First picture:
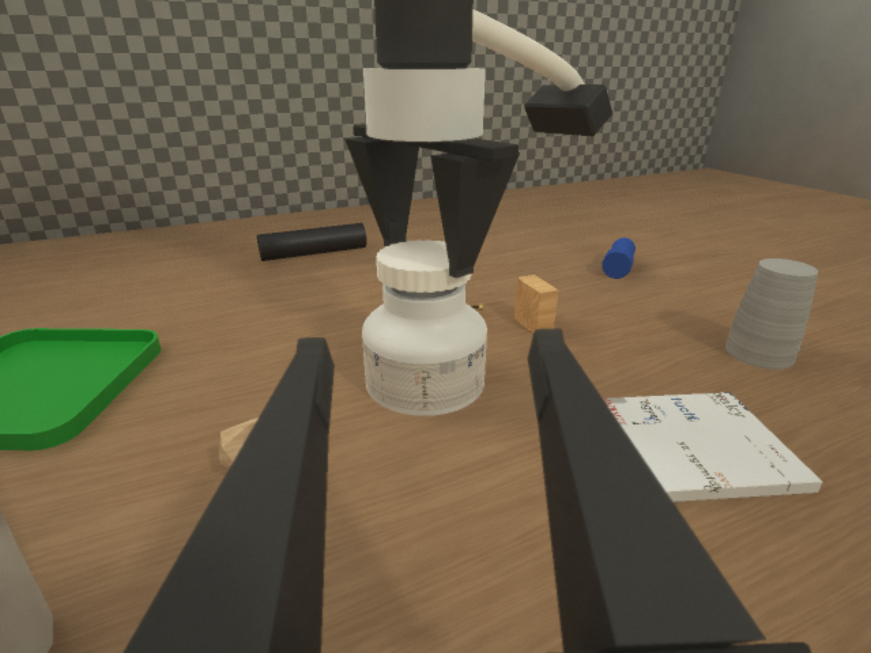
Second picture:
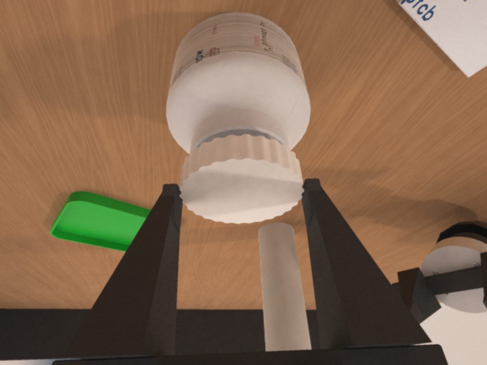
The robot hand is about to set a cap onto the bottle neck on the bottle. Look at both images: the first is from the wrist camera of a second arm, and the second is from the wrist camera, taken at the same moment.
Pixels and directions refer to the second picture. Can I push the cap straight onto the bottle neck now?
Yes. It's lined up and straight, so push it straight on.
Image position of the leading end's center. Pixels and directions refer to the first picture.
(424, 274)
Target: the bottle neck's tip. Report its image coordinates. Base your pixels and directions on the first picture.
(424, 284)
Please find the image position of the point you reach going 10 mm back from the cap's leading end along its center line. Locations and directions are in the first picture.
(424, 258)
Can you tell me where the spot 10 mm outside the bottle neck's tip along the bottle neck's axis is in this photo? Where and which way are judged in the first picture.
(424, 269)
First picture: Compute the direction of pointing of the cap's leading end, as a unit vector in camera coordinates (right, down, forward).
[0.00, 0.89, 0.47]
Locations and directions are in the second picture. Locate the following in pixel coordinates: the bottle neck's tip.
(240, 163)
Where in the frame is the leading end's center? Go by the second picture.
(241, 175)
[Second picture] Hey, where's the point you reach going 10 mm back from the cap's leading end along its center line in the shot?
(241, 191)
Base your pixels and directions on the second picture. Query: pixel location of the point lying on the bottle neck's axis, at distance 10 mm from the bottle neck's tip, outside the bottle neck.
(241, 179)
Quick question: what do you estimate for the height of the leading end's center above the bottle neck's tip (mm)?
7
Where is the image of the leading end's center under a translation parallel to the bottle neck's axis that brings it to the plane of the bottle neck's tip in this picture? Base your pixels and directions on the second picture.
(240, 163)
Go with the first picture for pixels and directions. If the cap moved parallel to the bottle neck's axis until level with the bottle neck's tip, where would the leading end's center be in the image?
(424, 284)
